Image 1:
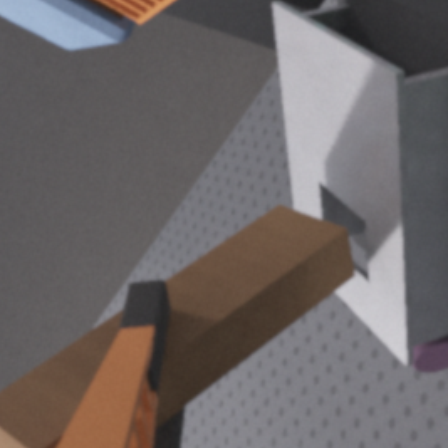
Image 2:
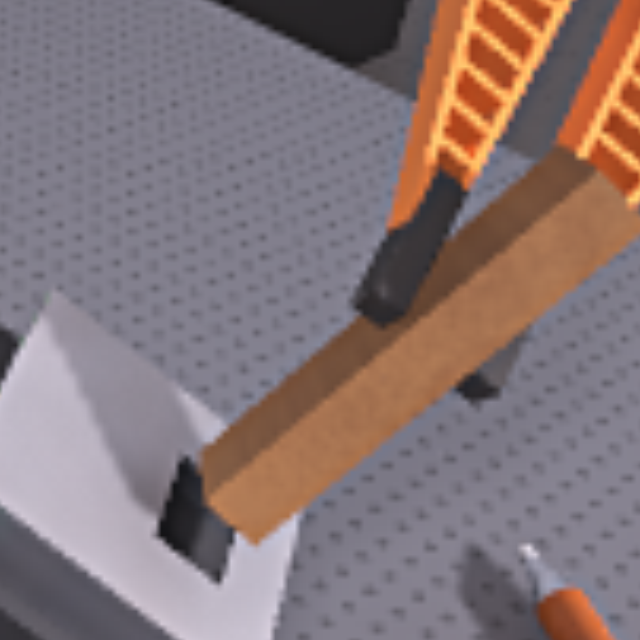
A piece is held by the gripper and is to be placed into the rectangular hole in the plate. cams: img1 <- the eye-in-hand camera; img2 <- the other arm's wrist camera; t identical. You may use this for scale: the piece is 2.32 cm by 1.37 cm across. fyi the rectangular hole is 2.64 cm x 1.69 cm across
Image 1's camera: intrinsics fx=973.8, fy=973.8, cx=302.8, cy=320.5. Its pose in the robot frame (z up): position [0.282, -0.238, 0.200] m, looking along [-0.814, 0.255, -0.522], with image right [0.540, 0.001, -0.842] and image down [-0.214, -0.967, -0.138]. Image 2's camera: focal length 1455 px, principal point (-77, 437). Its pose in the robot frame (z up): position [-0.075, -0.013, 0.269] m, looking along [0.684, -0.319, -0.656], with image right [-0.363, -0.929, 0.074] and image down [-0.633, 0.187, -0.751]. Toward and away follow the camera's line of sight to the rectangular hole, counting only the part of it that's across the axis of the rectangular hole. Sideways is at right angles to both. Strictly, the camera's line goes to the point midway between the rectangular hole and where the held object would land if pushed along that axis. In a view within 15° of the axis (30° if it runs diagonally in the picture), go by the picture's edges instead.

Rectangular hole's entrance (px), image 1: (343, 231)
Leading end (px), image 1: (316, 239)
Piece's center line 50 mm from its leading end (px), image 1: (162, 350)
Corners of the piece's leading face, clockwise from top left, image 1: (279, 204), (347, 228), (355, 275), (289, 249)
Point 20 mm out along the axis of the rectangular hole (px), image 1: (269, 253)
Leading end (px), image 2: (225, 498)
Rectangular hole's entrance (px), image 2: (201, 517)
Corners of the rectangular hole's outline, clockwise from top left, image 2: (182, 452), (244, 501), (220, 586), (154, 535)
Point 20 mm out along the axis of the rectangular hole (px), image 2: (268, 466)
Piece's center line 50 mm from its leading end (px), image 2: (428, 329)
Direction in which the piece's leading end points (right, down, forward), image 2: [-0.68, 0.64, 0.35]
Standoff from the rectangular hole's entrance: 7 mm
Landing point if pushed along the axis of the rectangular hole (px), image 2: (201, 517)
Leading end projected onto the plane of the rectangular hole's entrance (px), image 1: (343, 231)
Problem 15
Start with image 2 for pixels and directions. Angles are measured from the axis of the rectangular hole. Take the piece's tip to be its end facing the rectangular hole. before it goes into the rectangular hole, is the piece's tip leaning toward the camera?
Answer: yes
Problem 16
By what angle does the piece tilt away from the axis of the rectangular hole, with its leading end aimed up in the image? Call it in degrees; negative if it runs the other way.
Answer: -2.3
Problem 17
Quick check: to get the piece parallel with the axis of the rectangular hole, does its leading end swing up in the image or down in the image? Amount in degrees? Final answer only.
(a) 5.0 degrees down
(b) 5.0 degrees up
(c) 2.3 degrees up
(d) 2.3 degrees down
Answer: c
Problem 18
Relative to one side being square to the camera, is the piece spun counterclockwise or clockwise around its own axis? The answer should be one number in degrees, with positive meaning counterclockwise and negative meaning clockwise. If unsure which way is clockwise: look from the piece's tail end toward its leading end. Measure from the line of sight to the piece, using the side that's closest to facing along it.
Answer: 21.4
